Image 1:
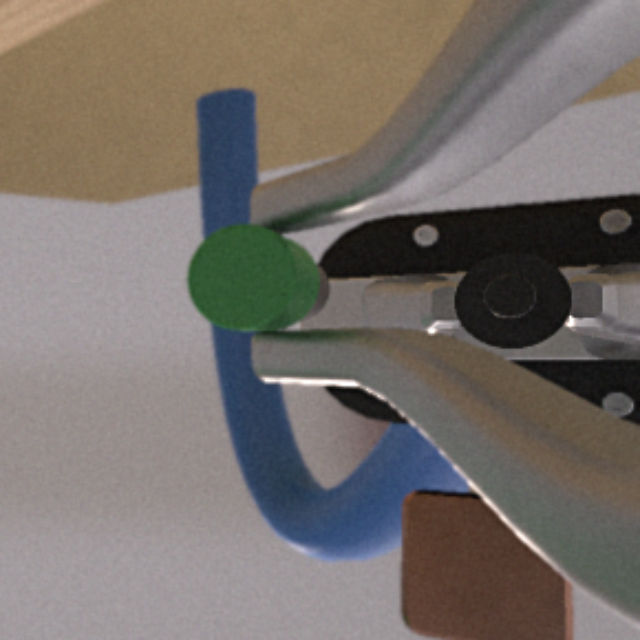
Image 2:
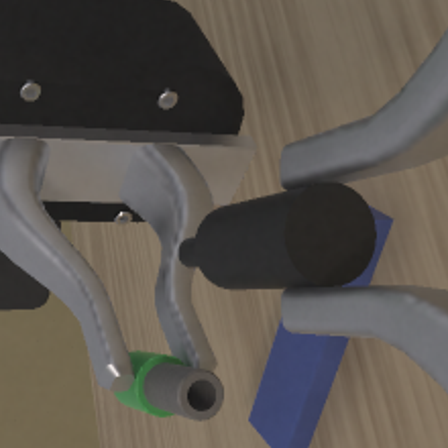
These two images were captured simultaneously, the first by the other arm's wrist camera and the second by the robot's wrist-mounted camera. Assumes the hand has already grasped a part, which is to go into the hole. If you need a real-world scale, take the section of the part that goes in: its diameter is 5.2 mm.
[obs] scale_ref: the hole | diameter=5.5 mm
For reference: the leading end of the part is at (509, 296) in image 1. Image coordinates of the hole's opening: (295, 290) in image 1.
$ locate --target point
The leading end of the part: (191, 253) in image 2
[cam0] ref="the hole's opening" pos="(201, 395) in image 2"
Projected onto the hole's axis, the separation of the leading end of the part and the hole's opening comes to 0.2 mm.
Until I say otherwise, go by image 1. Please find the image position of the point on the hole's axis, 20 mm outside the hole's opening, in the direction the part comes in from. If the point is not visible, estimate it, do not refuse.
(324, 297)
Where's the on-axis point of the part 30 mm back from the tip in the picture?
(512, 305)
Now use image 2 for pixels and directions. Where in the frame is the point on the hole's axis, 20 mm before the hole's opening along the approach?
(267, 412)
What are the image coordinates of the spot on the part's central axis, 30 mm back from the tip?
(297, 238)
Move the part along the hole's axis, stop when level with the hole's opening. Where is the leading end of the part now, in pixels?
(190, 253)
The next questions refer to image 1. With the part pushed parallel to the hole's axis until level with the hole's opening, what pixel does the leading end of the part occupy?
(509, 295)
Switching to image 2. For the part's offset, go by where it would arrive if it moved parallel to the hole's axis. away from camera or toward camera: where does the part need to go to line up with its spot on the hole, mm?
away from camera, 3.6 mm
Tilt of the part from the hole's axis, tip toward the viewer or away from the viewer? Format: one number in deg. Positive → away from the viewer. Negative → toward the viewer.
0.0
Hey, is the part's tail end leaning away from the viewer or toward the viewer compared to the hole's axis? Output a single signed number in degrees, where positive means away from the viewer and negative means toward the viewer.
0.0
